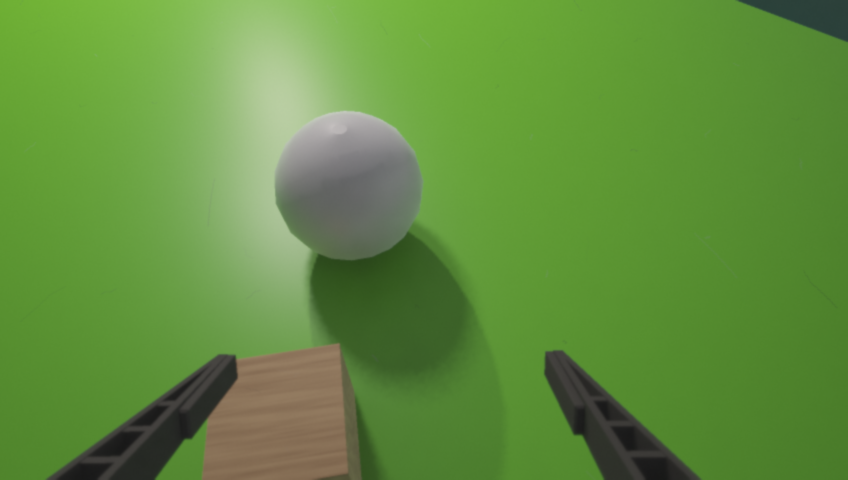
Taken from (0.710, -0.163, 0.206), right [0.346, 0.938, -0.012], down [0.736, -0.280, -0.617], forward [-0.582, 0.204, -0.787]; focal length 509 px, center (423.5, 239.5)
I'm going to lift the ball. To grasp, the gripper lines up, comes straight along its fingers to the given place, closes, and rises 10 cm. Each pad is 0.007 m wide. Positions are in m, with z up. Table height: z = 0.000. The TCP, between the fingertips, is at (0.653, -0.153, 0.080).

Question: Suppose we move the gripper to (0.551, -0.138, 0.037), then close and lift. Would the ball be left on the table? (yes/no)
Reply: no
